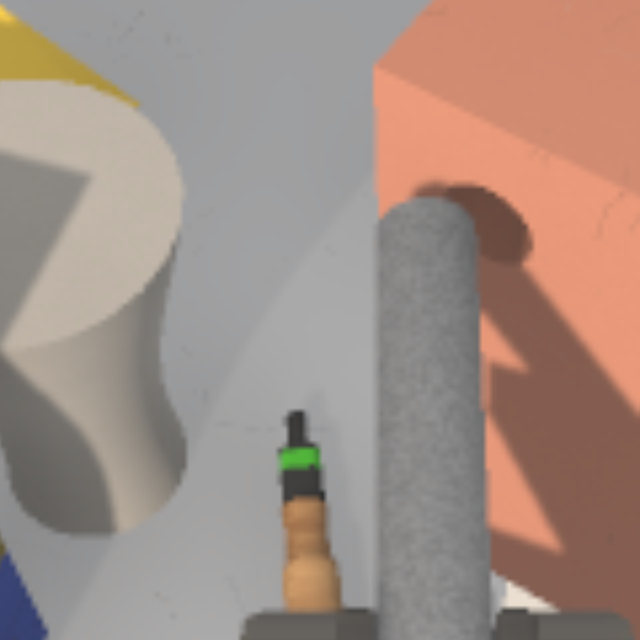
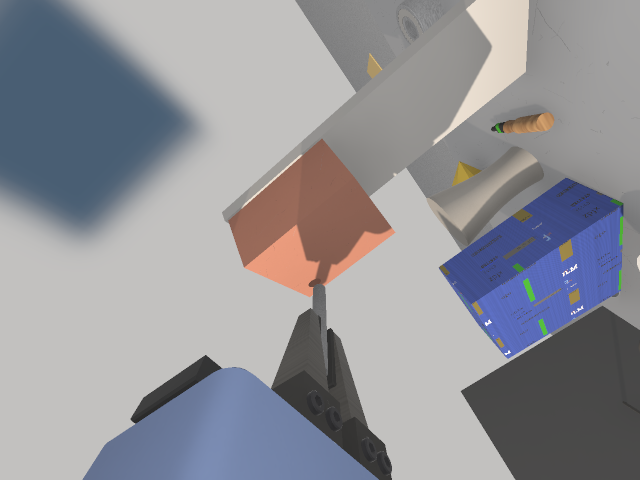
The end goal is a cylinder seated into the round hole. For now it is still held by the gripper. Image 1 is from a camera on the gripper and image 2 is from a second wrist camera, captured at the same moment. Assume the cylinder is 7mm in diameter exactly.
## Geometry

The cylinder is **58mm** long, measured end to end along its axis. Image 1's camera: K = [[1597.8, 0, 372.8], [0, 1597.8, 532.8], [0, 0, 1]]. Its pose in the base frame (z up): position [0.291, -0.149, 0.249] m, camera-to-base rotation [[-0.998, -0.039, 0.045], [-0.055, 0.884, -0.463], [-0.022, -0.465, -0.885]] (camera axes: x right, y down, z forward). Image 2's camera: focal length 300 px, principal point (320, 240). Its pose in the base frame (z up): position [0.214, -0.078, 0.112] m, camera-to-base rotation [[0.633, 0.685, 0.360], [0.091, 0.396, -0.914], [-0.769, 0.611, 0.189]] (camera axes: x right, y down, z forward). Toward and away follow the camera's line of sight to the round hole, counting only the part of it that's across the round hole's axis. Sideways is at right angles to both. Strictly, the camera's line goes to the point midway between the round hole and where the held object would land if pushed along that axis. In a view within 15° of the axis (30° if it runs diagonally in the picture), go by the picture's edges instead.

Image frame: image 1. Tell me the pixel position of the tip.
(425, 232)
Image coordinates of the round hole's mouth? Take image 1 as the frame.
(487, 224)
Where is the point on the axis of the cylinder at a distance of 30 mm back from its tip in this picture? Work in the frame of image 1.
(434, 609)
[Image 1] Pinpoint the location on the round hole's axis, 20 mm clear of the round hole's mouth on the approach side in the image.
(324, 427)
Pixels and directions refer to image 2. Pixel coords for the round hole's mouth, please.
(314, 282)
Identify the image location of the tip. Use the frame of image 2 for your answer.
(319, 289)
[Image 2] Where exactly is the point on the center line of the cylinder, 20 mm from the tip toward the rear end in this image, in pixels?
(319, 311)
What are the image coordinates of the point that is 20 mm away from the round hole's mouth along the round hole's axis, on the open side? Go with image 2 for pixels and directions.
(330, 313)
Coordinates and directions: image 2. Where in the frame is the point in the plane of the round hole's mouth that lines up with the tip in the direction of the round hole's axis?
(316, 284)
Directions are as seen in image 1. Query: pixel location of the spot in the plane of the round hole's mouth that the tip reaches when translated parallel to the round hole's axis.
(450, 202)
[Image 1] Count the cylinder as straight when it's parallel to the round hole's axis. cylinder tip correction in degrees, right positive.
30
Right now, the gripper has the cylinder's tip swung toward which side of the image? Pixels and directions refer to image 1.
Left
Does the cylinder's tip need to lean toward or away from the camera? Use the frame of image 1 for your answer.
It needs to lean toward the camera.
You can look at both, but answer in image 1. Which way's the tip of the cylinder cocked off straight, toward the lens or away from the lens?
Away
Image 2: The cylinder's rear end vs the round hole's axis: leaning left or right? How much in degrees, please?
left, 15°
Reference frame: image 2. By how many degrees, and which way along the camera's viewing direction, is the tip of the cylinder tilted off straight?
32° away from the camera
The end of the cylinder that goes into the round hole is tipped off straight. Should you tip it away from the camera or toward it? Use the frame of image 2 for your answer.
toward
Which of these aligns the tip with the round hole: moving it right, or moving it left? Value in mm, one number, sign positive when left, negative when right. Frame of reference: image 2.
0.6
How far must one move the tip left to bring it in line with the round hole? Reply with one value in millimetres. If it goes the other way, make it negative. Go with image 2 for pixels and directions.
0.6
